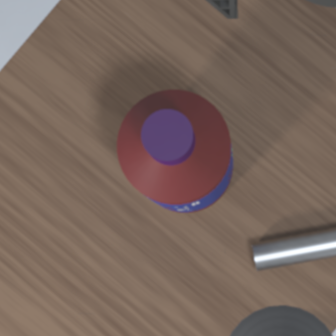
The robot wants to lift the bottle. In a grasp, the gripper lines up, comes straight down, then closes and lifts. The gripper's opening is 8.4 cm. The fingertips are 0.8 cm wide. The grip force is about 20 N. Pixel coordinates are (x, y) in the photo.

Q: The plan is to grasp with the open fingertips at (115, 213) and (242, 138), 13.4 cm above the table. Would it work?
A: No
